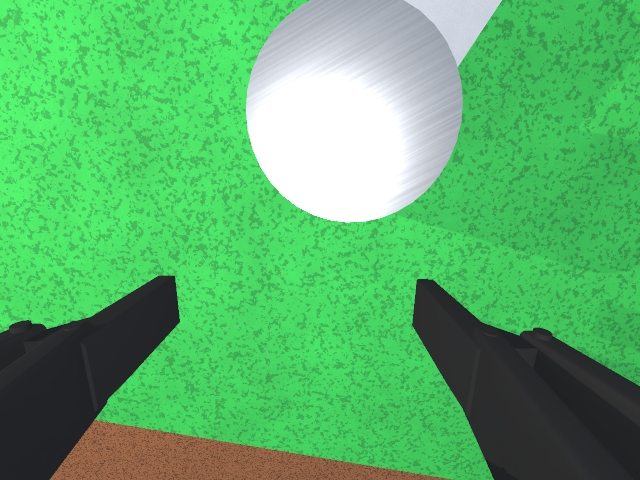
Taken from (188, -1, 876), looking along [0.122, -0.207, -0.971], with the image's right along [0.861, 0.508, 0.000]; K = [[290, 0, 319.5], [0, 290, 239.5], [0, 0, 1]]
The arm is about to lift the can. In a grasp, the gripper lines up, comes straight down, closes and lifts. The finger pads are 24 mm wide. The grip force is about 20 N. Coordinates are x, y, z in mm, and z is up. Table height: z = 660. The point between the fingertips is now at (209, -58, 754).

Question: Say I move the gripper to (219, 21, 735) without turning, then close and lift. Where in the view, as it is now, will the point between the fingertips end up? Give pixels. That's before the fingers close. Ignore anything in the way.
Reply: (400, 161)

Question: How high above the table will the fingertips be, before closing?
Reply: 75 mm

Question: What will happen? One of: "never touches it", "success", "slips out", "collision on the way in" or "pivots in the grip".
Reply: collision on the way in
